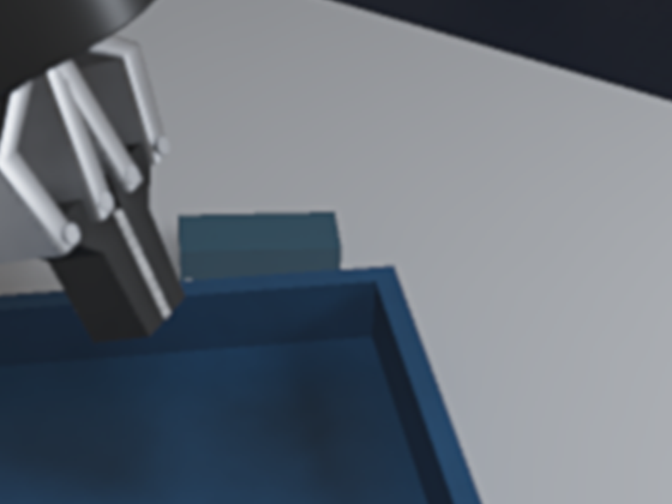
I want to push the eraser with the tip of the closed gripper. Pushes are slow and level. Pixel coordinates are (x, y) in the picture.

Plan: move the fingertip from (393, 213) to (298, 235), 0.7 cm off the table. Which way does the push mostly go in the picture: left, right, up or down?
left

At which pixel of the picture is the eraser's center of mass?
(258, 245)

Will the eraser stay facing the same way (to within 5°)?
Yes
